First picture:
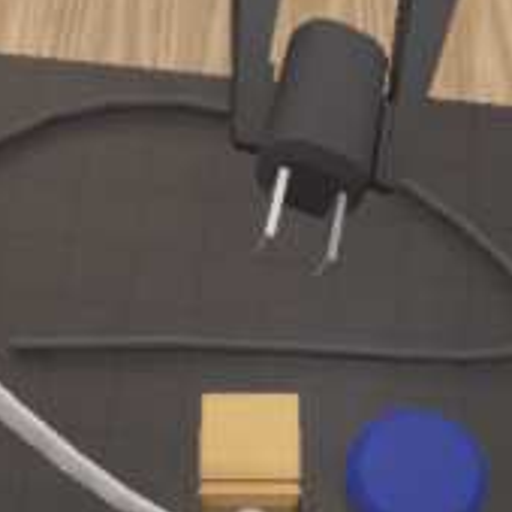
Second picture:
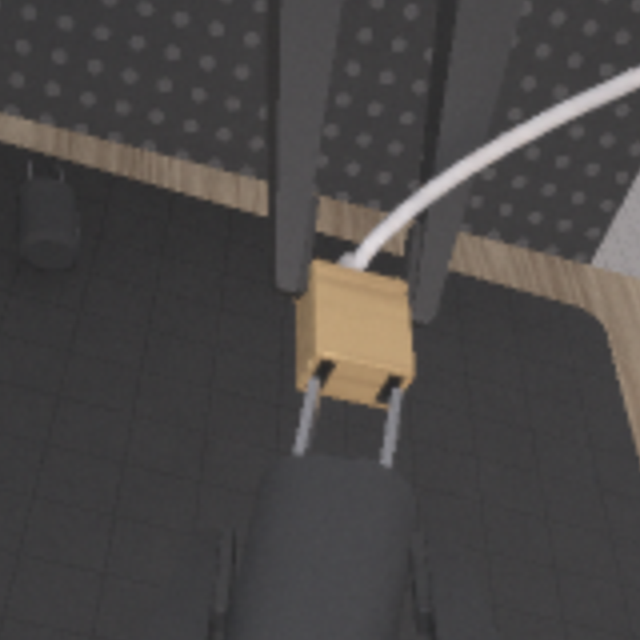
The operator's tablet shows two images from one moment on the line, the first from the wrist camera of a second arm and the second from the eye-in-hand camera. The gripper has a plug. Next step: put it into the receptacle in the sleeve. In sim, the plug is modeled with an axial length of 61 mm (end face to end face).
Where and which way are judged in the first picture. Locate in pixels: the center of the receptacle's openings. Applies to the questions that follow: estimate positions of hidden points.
[249, 408]
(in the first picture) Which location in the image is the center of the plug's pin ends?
[294, 257]
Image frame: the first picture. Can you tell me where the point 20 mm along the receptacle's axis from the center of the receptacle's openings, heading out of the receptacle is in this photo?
[249, 327]
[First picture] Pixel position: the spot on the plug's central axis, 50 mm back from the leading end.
[331, 83]
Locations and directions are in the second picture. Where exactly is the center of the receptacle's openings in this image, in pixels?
[355, 382]
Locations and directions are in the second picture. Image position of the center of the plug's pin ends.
[355, 395]
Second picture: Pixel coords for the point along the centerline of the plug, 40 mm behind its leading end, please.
[317, 606]
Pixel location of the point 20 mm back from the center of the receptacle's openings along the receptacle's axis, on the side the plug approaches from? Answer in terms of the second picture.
[360, 473]
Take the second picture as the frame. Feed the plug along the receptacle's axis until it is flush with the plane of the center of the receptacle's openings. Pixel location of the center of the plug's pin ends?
[350, 295]
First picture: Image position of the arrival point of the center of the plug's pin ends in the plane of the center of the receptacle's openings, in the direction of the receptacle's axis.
[296, 346]
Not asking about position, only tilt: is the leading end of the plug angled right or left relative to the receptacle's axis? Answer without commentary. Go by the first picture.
Left
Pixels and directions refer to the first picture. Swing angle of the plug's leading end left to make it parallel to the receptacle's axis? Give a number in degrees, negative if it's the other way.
-10
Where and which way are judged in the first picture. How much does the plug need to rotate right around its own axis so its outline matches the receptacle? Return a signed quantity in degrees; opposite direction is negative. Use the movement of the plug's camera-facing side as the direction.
-20
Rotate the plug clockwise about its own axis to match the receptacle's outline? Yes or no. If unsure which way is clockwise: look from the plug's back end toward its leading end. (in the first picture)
Yes
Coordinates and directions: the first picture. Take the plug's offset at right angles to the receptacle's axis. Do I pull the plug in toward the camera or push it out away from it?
Push it out away from the camera, 19 mm.
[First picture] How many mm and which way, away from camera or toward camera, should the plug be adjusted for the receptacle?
19 mm away from the camera.
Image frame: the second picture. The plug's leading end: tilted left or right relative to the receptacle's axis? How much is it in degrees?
Right, 9°
